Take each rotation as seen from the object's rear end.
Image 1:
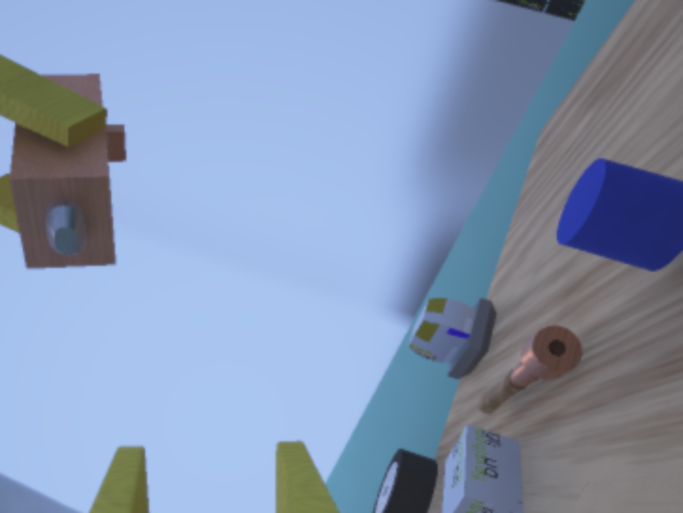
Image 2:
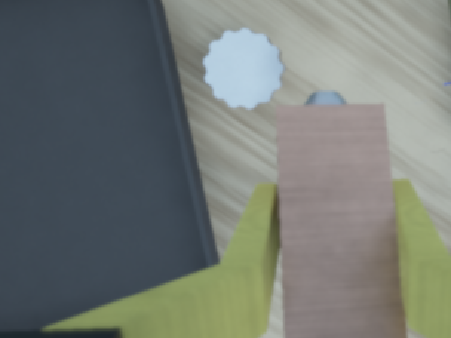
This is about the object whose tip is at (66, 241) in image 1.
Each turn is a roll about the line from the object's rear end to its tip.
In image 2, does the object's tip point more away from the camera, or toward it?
Away
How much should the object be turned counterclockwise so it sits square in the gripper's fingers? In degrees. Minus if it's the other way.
6
